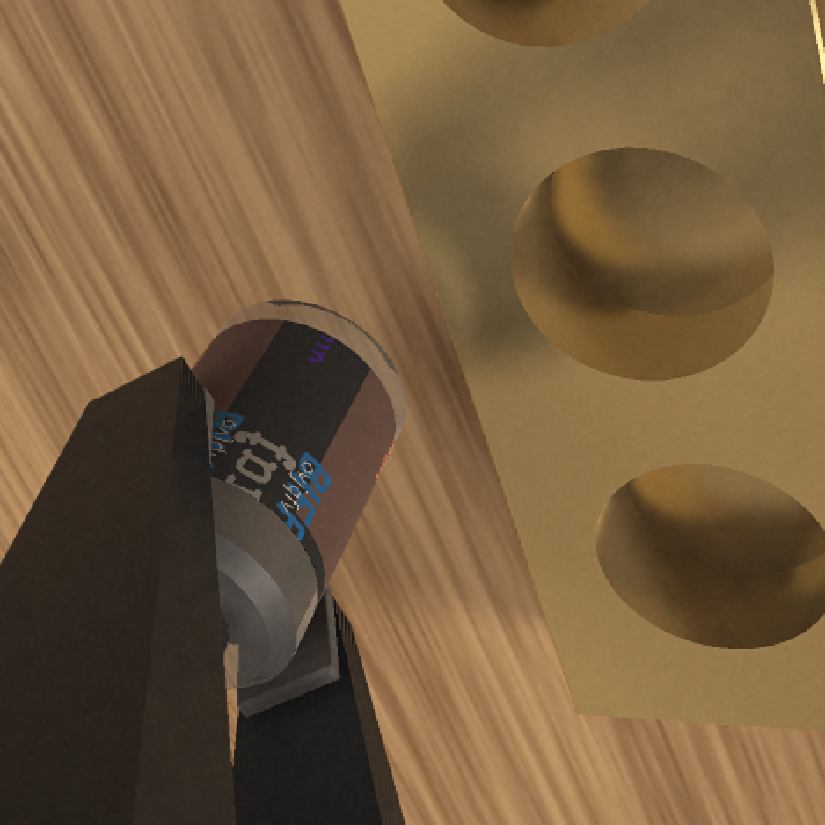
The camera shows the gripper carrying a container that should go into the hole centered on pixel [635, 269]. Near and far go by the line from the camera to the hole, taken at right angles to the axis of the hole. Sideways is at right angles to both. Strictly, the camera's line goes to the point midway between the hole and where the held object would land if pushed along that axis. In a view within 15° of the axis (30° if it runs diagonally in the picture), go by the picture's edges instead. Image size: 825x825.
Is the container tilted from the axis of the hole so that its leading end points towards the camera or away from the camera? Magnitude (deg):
Towards, 1°
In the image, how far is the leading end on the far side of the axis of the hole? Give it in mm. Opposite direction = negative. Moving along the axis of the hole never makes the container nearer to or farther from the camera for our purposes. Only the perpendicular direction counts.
+32.0
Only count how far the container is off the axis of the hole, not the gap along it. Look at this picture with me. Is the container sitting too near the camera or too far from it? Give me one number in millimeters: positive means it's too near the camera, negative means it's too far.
-32.0 mm
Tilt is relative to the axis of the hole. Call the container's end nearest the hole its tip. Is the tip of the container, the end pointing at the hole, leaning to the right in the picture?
No
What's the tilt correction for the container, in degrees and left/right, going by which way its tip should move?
6° right
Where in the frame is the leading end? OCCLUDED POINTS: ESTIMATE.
(311, 377)
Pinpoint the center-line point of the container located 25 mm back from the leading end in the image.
(232, 512)
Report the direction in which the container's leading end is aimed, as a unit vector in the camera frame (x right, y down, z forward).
[0.38, -0.61, 0.70]
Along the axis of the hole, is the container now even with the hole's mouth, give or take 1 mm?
No
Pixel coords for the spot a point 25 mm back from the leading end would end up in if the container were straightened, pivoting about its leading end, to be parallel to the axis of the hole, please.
(214, 495)
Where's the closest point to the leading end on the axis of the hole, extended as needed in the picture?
(617, 304)
